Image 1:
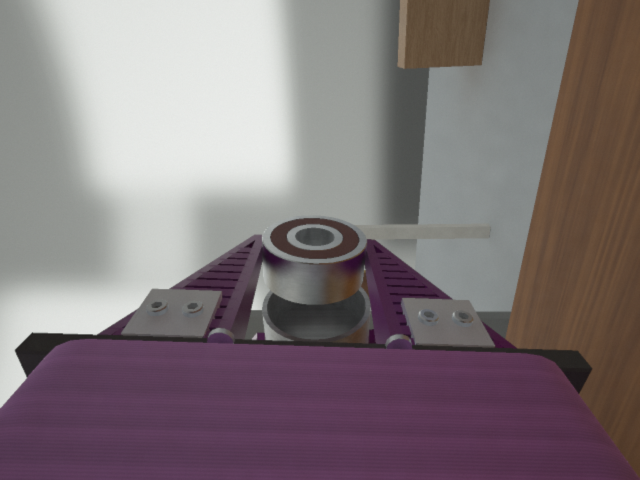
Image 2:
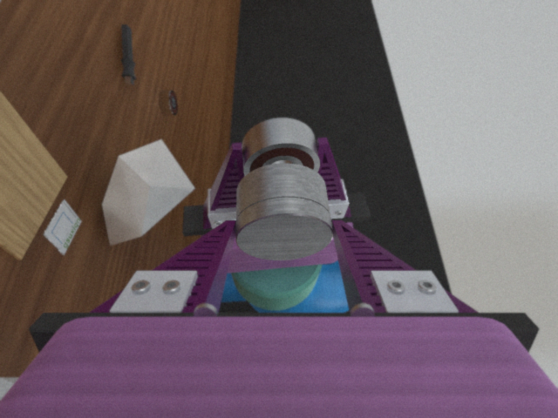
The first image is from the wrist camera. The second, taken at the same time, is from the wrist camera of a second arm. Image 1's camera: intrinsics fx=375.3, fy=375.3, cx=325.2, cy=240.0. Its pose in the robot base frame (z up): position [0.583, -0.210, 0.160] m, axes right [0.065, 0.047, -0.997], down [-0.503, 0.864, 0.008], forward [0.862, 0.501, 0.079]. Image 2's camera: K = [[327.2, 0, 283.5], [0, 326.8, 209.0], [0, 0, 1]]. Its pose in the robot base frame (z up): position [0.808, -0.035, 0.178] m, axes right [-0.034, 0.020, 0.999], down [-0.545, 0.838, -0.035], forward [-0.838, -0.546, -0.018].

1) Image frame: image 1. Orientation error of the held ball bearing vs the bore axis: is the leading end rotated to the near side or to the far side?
near side

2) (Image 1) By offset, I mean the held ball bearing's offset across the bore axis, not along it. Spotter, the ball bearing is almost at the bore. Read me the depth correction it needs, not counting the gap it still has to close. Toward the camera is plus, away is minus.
+2.1 mm

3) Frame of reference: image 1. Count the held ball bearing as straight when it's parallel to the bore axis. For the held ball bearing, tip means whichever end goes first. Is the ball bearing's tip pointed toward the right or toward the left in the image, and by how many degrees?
Toward the left, 3°
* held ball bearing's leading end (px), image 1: (313, 274)
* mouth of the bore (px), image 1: (316, 303)
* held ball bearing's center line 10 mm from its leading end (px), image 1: (314, 249)
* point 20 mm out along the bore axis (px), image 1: (315, 257)
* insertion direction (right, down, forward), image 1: [0.01, 0.86, 0.50]
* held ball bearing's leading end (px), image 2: (282, 169)
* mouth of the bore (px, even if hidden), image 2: (281, 192)
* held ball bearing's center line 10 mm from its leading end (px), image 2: (279, 152)
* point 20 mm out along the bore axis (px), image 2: (279, 159)
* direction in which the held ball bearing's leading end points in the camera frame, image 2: [0.12, 0.85, -0.51]
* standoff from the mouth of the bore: 11.8 mm
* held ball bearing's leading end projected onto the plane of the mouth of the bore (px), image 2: (283, 190)
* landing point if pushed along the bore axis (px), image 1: (314, 299)

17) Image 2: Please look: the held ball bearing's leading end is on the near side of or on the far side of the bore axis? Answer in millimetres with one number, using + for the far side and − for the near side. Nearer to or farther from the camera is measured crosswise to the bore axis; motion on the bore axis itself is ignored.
-2.0

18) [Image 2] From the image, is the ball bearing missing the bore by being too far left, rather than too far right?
No
